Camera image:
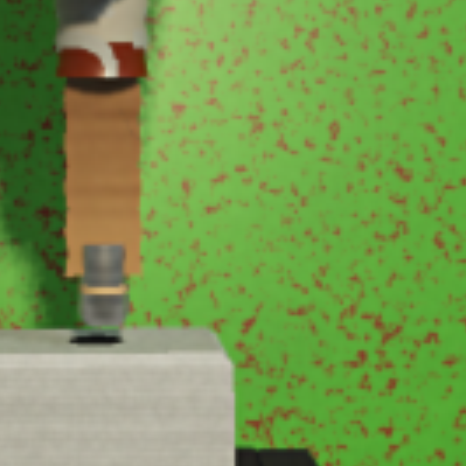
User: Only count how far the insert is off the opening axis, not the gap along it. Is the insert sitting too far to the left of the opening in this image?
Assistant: No
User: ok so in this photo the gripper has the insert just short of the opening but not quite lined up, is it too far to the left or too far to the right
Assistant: too far to the right
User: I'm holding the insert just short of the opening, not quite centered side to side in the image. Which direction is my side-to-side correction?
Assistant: Leftward.
